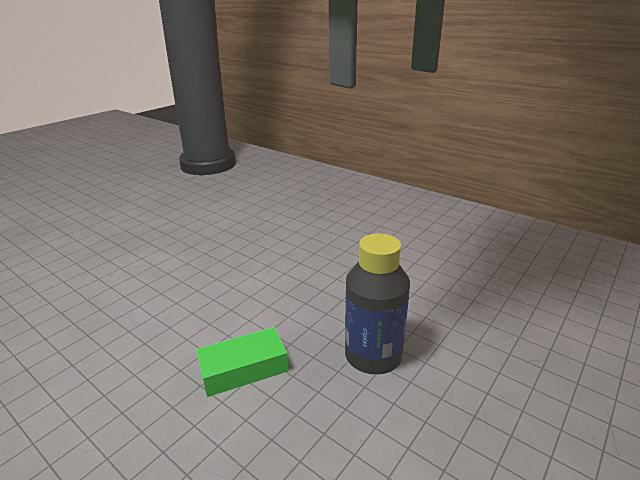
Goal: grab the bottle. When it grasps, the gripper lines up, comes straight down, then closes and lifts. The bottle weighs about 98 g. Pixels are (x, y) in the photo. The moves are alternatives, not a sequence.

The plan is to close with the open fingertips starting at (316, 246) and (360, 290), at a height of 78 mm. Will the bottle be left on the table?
Yes

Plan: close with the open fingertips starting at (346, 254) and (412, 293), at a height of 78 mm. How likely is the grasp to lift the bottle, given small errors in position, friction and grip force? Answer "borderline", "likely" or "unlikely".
likely

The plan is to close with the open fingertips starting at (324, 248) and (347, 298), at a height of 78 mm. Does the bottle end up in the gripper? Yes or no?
No

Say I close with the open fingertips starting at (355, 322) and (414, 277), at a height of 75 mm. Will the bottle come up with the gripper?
No

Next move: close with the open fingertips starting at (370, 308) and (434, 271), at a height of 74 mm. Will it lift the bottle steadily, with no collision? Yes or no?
No

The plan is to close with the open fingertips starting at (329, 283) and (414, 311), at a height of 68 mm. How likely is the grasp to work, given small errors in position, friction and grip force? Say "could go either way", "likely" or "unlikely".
could go either way

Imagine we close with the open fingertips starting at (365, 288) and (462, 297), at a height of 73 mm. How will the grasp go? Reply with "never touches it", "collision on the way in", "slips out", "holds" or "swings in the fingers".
collision on the way in

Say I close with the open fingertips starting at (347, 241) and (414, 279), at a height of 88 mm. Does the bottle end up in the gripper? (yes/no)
yes

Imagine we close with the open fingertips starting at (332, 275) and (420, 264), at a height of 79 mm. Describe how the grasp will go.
It's held firmly, and lifts cleanly.

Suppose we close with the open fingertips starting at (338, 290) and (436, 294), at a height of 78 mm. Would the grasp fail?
Yes

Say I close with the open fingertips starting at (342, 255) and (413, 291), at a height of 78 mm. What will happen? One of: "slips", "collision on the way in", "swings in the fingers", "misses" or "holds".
holds
